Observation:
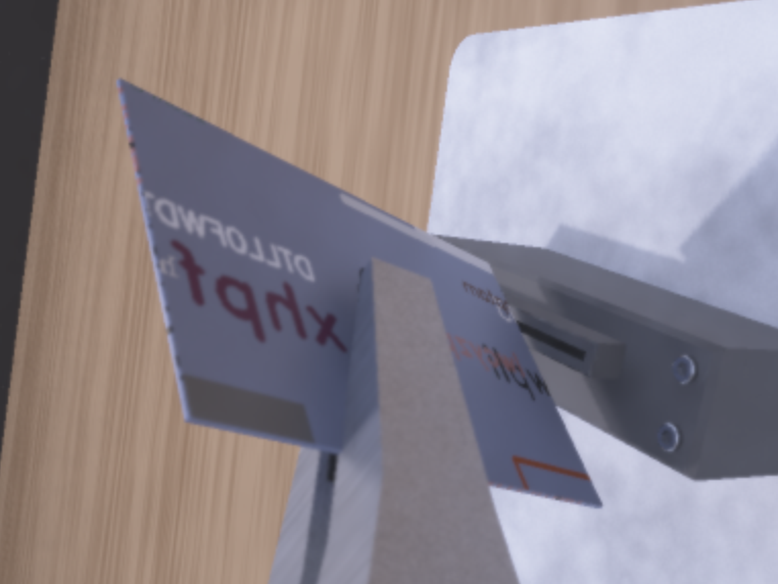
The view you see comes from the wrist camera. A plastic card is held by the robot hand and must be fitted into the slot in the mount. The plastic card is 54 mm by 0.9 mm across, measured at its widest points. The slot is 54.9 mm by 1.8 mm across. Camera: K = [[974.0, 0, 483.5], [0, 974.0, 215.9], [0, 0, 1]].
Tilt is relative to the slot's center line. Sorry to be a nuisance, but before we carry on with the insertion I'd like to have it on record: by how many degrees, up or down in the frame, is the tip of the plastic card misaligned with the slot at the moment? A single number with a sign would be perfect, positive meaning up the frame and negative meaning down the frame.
-12°

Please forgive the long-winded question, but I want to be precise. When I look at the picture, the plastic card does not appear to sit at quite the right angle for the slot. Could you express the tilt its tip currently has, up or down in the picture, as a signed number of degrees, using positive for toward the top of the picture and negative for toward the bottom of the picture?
-12°

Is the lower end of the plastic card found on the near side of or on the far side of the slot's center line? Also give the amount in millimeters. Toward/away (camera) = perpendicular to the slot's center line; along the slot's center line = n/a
Near side, 16.2 mm

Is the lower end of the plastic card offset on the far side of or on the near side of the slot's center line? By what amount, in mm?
Near side, 16.2 mm

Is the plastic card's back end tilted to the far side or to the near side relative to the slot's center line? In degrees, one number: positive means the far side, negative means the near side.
-16

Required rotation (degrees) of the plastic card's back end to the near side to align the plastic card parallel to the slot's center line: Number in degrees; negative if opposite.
-16

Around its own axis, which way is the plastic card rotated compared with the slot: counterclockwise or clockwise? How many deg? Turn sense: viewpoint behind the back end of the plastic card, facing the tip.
Clockwise, 36°

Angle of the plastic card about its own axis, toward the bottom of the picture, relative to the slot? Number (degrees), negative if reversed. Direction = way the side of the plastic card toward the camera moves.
36

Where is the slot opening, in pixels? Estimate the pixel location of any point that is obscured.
(494, 315)

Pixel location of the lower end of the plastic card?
(539, 375)

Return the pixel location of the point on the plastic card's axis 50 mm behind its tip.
(354, 304)

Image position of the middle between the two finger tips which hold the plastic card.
(380, 292)

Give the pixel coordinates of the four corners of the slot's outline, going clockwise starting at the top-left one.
(425, 278), (583, 350), (581, 360), (423, 286)

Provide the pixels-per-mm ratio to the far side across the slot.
3.1

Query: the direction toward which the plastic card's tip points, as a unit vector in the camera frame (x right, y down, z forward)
[0.58, 0.33, 0.74]

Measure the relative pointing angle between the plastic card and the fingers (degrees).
71°

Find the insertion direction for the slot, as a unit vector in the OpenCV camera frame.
[0.80, 0.11, 0.59]

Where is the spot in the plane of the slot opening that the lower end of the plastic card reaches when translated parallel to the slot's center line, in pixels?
(545, 375)

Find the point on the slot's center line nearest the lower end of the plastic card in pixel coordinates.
(488, 314)
